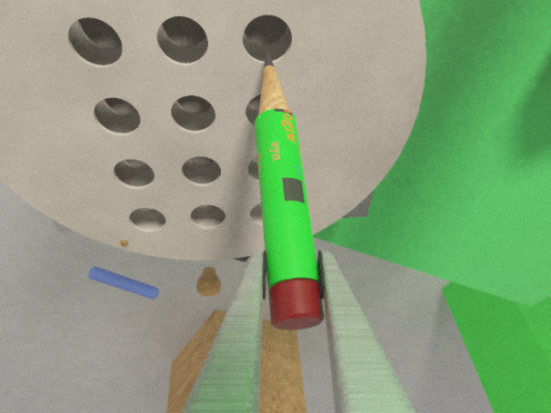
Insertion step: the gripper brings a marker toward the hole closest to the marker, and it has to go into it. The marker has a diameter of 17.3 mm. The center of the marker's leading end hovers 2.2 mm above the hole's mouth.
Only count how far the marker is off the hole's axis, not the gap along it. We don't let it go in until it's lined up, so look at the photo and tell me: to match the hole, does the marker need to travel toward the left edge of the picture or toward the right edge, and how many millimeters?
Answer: Toward the right edge, 0.9 mm

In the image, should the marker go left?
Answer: No

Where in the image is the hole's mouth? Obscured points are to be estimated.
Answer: [267, 40]

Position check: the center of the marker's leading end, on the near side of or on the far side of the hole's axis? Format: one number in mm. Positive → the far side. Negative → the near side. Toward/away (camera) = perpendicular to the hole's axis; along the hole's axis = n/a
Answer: 5.5

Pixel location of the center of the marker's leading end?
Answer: [267, 54]

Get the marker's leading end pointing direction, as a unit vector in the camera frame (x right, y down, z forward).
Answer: [-0.09, -0.87, 0.48]

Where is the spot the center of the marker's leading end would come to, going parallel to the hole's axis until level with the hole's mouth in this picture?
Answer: [267, 52]

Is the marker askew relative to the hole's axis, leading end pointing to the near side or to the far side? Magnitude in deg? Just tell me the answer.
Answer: 15° to the near side

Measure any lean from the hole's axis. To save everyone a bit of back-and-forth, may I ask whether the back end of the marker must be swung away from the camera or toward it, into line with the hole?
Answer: Toward
